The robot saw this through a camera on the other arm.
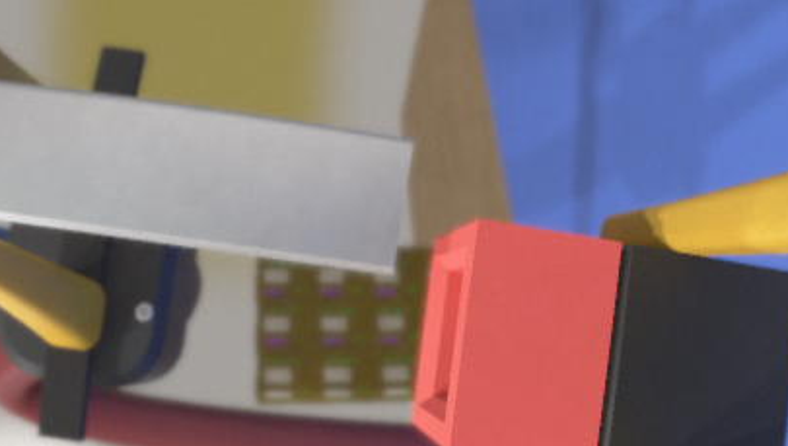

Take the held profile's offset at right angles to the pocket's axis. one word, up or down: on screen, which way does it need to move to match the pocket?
down
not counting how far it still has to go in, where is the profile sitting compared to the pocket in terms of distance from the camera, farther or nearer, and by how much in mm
farther, 6.8 mm
